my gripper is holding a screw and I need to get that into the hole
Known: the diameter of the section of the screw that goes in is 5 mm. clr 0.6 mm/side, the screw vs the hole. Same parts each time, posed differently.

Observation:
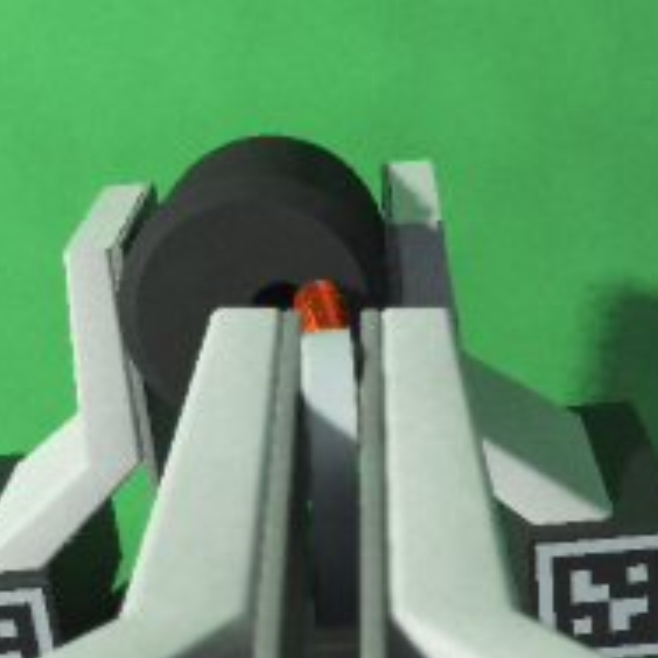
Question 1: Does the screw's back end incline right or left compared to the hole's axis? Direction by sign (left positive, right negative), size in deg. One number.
-3
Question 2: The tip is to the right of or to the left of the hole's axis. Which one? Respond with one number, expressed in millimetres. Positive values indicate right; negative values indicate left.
3.2
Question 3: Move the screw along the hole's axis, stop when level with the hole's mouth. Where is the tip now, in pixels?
(319, 303)
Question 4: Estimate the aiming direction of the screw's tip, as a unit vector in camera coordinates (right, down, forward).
[-0.09, -0.21, 0.97]

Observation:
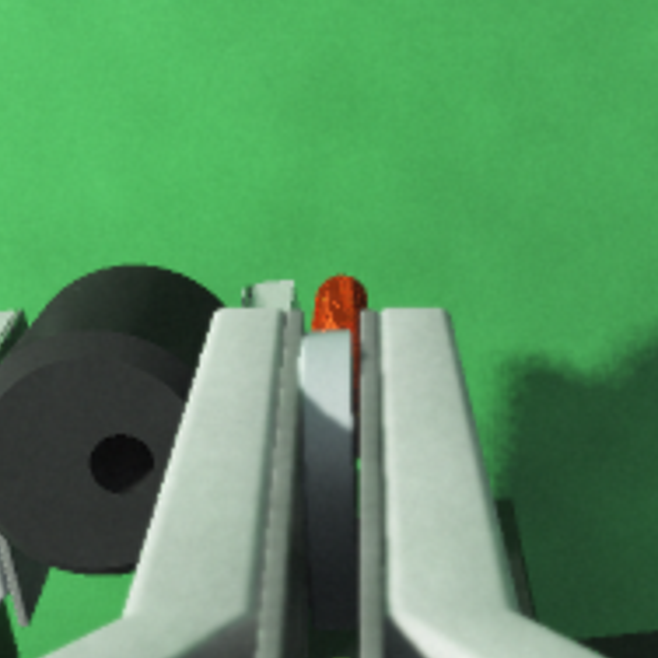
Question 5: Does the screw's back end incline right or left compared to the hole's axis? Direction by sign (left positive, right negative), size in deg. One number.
0
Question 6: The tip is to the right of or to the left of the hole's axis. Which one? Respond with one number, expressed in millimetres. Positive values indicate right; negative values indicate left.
15.6
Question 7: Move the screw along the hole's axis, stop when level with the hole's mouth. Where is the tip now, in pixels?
(341, 298)
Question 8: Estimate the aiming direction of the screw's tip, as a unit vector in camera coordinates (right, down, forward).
[-0.04, -0.23, 0.97]

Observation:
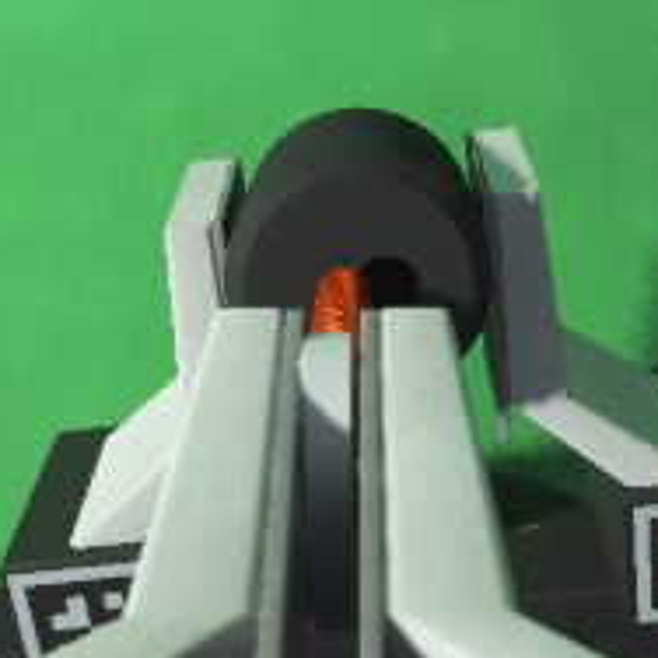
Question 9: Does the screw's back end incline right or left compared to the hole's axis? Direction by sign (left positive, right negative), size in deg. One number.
0
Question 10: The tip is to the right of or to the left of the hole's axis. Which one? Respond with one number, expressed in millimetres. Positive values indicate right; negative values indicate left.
-4.1
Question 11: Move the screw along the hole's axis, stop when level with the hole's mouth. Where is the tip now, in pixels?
(343, 288)
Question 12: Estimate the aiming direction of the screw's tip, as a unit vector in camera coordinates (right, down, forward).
[-0.03, -0.25, 0.97]

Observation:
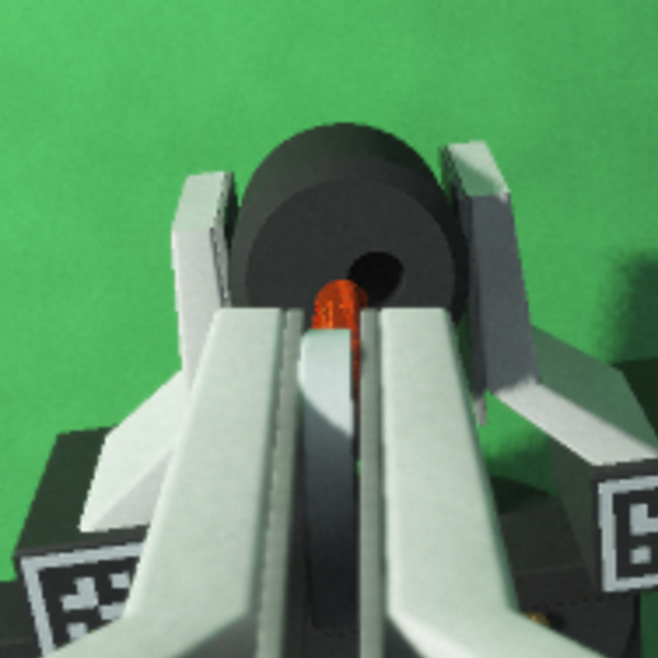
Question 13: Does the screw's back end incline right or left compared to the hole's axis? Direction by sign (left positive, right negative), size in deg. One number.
2
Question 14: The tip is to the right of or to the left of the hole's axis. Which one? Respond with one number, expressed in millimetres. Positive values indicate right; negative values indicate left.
-3.7
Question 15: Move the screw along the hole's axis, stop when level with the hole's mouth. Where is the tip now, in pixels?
(338, 266)
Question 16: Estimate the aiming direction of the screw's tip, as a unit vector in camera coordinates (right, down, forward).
[-0.04, -0.21, 0.98]

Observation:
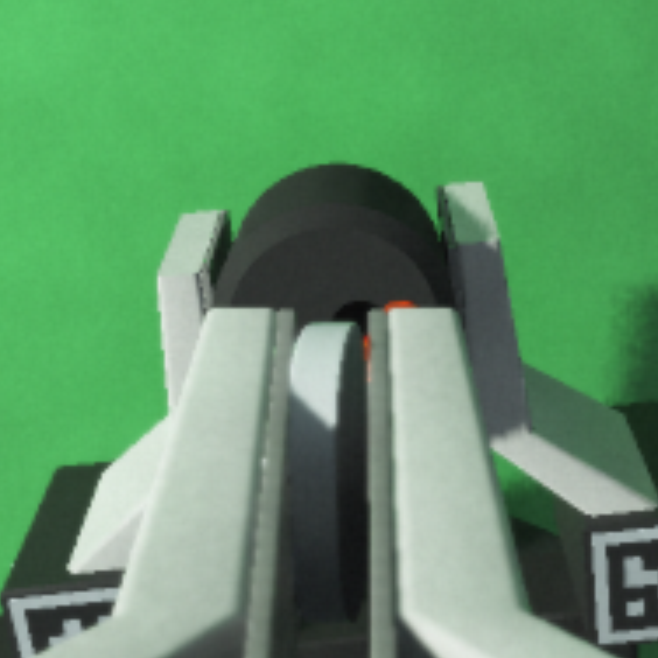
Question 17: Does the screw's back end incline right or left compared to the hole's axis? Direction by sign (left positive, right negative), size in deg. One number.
9
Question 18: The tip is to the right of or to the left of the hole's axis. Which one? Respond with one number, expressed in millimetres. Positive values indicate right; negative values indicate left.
4.2
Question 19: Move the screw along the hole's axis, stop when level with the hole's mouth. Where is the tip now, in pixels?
(399, 290)
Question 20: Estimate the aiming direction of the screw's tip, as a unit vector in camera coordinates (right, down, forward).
[0.12, -0.15, 0.98]

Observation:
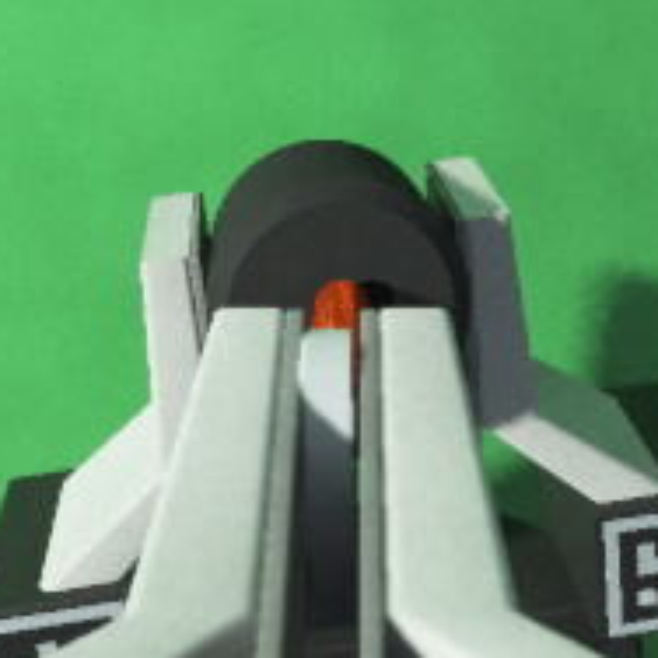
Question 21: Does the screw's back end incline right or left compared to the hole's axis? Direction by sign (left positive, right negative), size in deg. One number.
6
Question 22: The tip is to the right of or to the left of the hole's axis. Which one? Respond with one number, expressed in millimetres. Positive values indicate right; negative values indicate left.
-2.3
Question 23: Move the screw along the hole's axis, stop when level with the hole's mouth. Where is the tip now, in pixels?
(339, 297)
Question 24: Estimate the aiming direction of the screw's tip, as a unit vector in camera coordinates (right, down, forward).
[-0.04, -0.21, 0.98]

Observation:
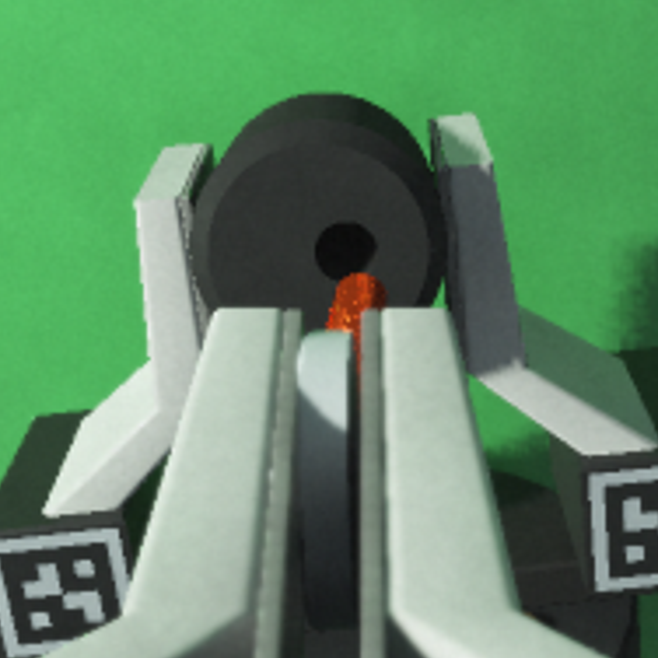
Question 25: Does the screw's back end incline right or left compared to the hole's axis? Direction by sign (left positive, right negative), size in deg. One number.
3
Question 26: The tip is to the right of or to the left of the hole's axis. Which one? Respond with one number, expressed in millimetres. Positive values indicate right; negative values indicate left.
1.4
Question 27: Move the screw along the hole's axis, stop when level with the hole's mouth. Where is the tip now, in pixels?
(360, 277)
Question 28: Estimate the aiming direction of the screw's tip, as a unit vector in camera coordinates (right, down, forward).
[0.01, -0.23, 0.97]

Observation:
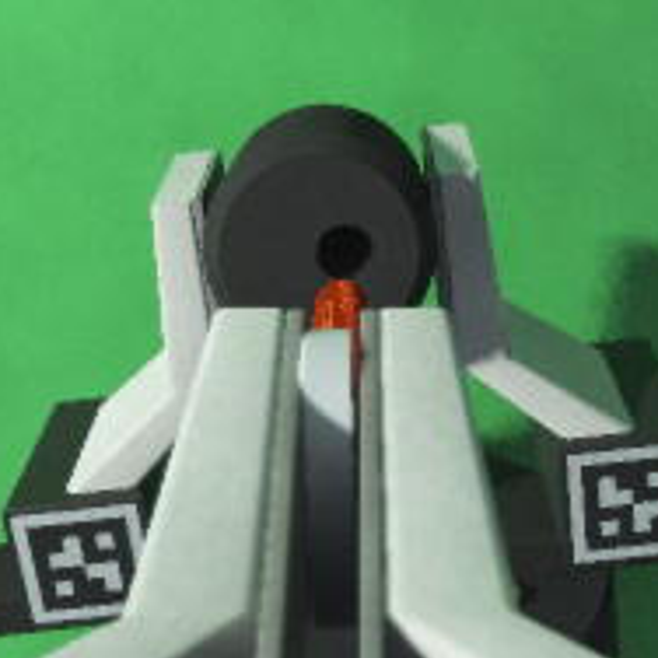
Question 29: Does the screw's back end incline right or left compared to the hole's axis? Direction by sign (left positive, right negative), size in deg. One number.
0
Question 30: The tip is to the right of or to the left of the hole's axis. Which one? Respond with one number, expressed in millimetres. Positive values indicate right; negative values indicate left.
0.0
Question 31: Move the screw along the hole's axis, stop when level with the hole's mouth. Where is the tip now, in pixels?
(344, 252)
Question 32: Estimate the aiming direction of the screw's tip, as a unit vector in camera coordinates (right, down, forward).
[-0.04, -0.21, 0.98]
